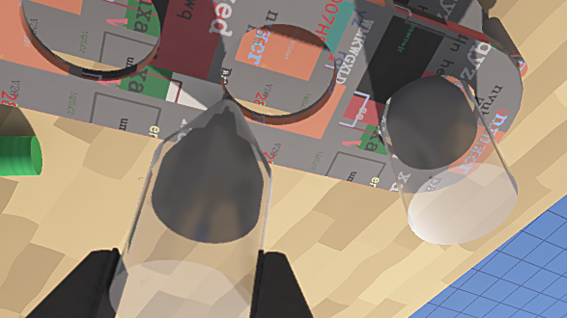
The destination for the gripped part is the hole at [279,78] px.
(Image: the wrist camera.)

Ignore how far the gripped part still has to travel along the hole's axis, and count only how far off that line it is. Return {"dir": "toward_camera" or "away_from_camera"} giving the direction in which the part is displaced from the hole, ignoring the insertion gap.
{"dir": "away_from_camera"}
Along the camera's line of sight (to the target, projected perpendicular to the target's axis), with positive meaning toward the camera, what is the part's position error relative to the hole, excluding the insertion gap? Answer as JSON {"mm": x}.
{"mm": -7}
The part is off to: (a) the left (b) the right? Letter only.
a
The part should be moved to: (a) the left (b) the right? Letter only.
b
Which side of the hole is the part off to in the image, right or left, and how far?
Left, 12 mm
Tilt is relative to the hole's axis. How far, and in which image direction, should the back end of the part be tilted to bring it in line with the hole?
10° to the right
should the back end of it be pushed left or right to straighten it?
right
